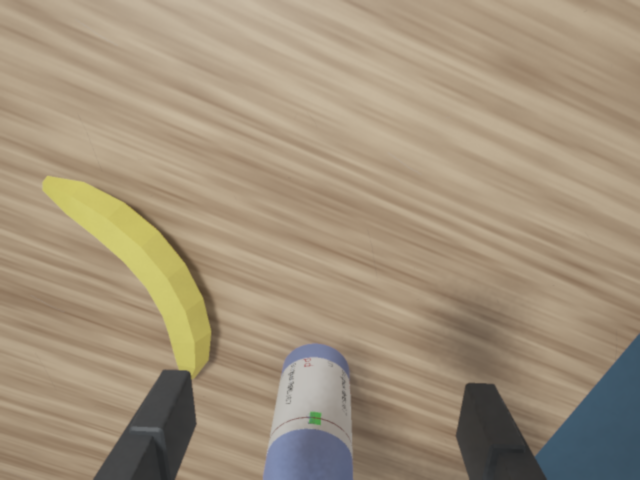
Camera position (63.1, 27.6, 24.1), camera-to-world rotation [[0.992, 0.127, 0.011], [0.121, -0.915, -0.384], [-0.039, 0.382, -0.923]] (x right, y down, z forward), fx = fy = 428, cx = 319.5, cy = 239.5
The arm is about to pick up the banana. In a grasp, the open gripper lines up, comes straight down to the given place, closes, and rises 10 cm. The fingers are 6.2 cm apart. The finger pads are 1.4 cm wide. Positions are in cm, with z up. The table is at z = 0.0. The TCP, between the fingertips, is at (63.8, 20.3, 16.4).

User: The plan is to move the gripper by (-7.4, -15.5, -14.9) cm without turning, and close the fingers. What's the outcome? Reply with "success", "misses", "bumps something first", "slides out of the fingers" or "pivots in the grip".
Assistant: misses

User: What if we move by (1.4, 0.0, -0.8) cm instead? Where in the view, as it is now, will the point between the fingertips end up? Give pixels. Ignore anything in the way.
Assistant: (381, 385)

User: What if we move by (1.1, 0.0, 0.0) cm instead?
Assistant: (372, 409)
